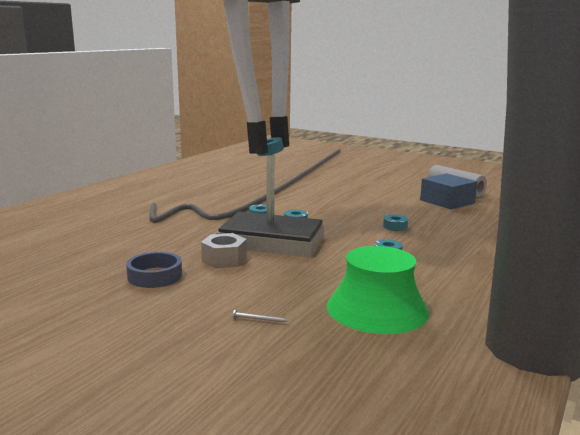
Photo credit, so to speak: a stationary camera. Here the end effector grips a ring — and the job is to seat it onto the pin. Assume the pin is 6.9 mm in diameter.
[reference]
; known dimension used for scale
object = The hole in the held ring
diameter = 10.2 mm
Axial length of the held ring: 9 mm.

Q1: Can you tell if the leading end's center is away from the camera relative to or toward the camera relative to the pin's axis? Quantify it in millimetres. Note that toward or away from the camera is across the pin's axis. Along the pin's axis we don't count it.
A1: Hard to tell from this view: somewhere between 12.0 mm toward and 5.0 mm away. A closer look or another angle would help.
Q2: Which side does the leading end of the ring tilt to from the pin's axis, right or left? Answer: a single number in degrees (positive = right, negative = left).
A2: 13.1
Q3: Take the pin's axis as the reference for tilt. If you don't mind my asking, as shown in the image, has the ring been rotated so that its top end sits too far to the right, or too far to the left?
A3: Its top end sits 13.1° too far to the left.
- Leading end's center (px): (270, 151)
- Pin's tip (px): (270, 155)
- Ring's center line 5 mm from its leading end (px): (269, 146)
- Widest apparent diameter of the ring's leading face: 27 px
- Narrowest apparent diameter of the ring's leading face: 6 px
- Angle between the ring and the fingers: 9.6°
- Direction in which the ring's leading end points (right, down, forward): [0.21, 0.92, 0.34]
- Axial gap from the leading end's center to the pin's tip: 2.8 mm
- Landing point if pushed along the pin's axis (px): (270, 154)
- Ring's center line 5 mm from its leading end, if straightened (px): (270, 145)
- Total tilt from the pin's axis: 13.2°
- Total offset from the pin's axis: 0.6 mm
